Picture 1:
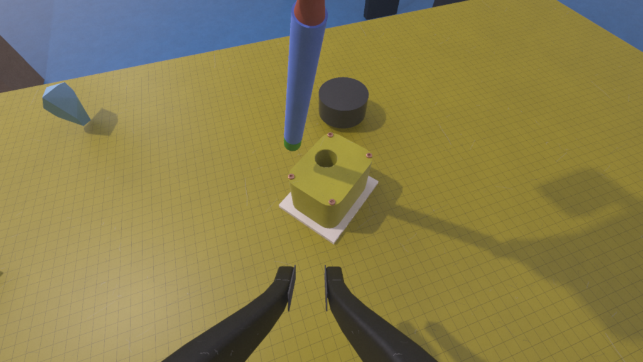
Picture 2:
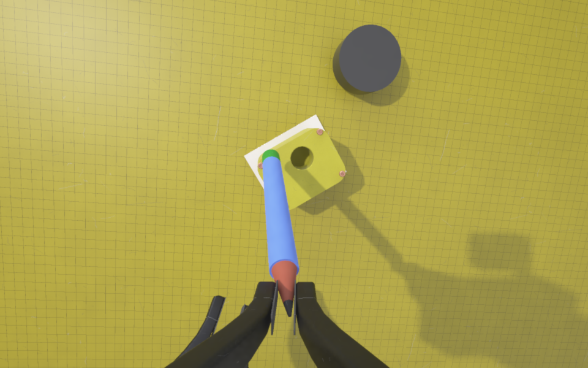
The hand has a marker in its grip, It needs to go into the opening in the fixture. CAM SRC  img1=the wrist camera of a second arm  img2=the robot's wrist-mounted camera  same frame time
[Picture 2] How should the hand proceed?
Swing the marker's rear end 19.7° up in the image, pivoting on its leading end. Shift the marker 29 mm right and 4 mm down in the image. Then guide it straight in.
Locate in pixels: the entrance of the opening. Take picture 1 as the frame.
[326, 158]
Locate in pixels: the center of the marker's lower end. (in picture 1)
[292, 143]
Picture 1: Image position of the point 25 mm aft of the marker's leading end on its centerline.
[294, 129]
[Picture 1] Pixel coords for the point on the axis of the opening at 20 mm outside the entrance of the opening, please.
[326, 143]
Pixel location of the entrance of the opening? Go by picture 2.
[302, 158]
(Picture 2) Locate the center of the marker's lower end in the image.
[270, 156]
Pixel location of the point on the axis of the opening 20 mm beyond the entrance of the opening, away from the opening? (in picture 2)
[305, 160]
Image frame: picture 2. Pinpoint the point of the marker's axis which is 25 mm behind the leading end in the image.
[272, 171]
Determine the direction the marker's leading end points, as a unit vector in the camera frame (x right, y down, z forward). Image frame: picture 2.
[-0.12, -0.49, 0.86]
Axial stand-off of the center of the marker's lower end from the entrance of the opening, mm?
29 mm
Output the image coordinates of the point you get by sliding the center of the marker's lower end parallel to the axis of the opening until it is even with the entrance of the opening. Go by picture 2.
[269, 153]
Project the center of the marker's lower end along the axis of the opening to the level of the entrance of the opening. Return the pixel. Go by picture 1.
[295, 165]
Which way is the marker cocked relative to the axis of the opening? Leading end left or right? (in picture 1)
Left
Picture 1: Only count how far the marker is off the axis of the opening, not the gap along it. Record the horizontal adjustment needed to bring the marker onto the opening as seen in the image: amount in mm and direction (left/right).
28 mm right
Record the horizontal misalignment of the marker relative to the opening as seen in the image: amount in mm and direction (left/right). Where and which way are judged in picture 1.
28 mm left
